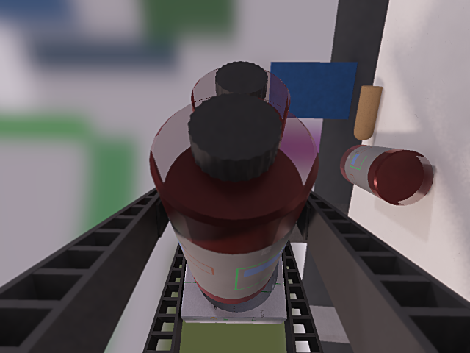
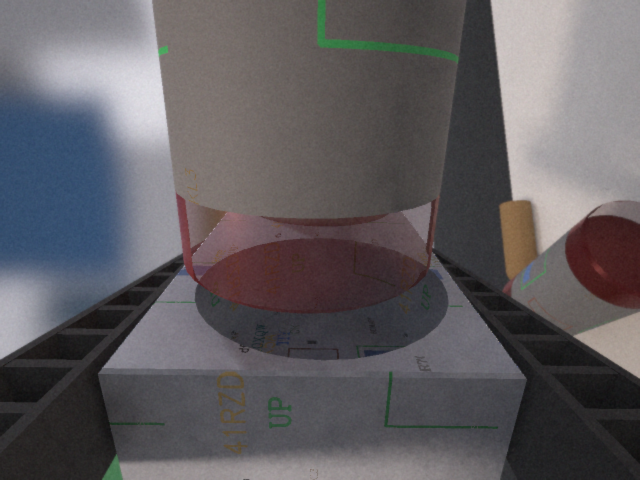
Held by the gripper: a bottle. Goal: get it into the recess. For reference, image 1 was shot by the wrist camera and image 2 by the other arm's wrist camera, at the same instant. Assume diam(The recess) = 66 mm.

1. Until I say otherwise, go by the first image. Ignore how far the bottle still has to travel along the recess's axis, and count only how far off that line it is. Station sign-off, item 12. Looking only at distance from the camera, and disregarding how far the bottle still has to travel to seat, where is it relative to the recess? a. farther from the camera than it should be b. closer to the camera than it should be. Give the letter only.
a
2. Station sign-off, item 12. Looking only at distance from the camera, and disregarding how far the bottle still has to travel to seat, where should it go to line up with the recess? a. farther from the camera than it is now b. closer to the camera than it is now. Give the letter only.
b
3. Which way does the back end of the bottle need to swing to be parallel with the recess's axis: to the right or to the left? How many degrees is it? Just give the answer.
0°
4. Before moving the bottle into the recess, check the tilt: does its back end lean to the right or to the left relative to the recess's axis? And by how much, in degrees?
0°
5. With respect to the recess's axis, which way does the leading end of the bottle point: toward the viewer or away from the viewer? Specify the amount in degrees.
0°
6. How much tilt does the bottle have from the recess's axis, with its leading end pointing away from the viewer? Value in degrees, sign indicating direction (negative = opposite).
0
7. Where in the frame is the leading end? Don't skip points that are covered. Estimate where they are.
(232, 260)
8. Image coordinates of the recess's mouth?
(236, 266)
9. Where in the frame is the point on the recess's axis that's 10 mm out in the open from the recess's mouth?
(236, 263)
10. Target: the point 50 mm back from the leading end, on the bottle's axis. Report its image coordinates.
(232, 235)
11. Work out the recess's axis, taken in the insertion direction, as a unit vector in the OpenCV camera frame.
[-0.02, 0.57, 0.82]
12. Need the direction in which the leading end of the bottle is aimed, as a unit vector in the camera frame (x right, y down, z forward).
[-0.02, 0.57, 0.82]
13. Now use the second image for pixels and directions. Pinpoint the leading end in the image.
(308, 254)
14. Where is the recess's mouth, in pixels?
(321, 280)
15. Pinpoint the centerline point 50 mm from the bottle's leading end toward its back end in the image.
(310, 51)
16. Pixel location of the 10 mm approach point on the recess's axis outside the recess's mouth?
(322, 246)
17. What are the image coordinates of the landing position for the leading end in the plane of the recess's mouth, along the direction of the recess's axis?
(308, 275)
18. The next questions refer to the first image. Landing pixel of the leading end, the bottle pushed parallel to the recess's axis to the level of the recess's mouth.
(232, 262)
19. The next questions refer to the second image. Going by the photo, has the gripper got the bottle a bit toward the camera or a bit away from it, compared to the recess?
A bit away from the camera, 3.3 mm.
